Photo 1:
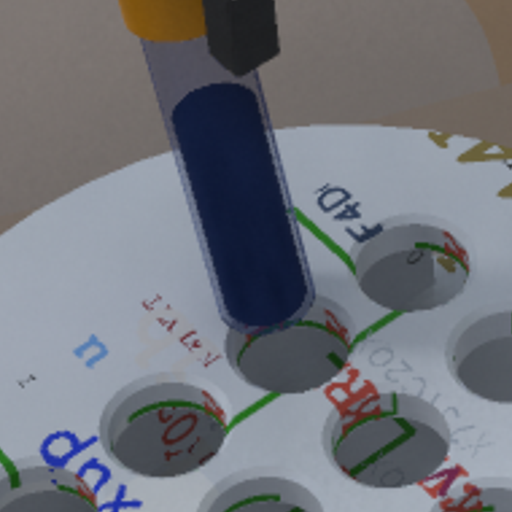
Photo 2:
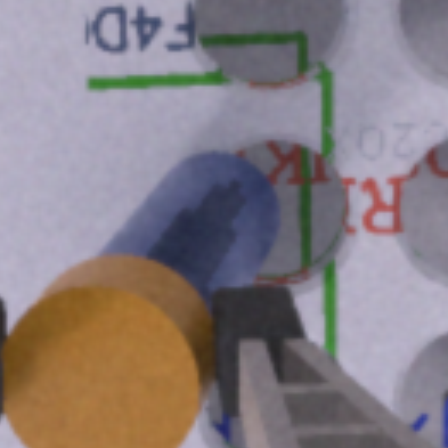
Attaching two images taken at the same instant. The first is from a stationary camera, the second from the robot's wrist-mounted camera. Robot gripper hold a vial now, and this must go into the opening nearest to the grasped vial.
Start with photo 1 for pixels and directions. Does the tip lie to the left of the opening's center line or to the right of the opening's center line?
Left
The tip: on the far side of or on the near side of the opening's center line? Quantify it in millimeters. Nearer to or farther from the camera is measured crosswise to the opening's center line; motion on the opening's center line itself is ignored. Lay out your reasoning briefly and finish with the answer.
Photo 1: tip at (268, 305), opening at (291, 342)
Photo 2: tip at (217, 212), opening at (276, 216)
Let g be the gap along the axis, d the offset away from photo 1's camera, and s the offset to the right in photo 1
s ≈ -2.6 mm
In photo 1 it looks 5.6 mm out along the axis: 0.63 g + 0.77 d = 5.6
In photo 2 it looks -2.7 mm out along the axis: 0.23 g - 0.76 d - 0.61 s = -2.7
Solving: g = 1.5 mm, d = 6.1 mm
Answer: 6.1 mm to the far side
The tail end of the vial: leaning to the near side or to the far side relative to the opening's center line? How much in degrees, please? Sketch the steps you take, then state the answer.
If it were straight, the vial would be seen about 40° from end-on
It's seen about 51° from end-on
Its tail end leans 51 - 40 = 11° to the far side, so its tip points to the near side
Answer: 11° to the far side
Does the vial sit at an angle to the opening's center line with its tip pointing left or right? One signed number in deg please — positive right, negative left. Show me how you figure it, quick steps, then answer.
Tip at (268, 305)
50 mm back along its center line: (191, 28)
If it were straight, that would be at (237, 64)
The difference has a component of 41.5 px left
At about 7.51 px/mm, that's 41.5 / 7.51 = 5.5 mm
Its tail end leans asin(5.5 / 50) = 6° that way, so its tip points right
Answer: 6
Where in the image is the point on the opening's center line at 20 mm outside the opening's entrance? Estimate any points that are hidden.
(280, 250)
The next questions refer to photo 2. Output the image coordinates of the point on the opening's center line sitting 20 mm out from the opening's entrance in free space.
(291, 259)
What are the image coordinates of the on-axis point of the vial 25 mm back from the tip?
(179, 267)
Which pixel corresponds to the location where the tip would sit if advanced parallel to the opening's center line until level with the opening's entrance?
(216, 210)
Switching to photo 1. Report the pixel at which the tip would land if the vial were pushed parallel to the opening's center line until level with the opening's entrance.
(269, 311)
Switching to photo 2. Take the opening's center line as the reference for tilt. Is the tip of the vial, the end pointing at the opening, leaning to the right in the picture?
Yes
